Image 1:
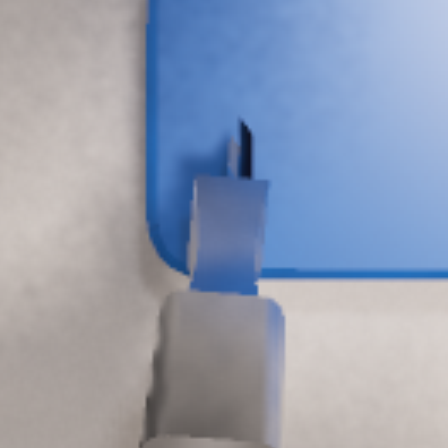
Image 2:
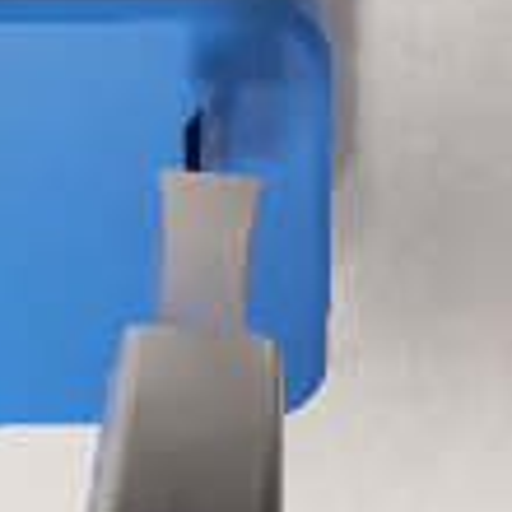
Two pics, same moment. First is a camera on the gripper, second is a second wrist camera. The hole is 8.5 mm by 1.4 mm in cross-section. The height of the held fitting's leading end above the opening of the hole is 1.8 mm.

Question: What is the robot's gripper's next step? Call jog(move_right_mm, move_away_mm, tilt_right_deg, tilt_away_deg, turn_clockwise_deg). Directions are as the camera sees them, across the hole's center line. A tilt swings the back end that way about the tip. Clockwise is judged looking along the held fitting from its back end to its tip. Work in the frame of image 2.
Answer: jog(-1.3, 0.7, 2, 13, -5)
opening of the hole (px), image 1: [246, 157]
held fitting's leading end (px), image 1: [232, 166]
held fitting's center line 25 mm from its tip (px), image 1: [225, 261]
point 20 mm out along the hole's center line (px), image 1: [235, 182]
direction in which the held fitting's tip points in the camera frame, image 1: [0.00, -0.25, 0.97]
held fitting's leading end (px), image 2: [211, 159]
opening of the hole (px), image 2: [193, 154]
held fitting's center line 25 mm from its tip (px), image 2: [201, 287]
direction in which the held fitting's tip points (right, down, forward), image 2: [0.00, -0.25, 0.97]
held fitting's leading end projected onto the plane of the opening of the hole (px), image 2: [211, 146]
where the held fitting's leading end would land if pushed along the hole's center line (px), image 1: [233, 164]

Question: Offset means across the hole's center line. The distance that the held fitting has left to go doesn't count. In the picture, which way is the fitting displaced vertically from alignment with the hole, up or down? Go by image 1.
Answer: Down

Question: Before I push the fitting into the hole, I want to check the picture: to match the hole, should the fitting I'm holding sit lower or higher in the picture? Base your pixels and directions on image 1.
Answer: higher
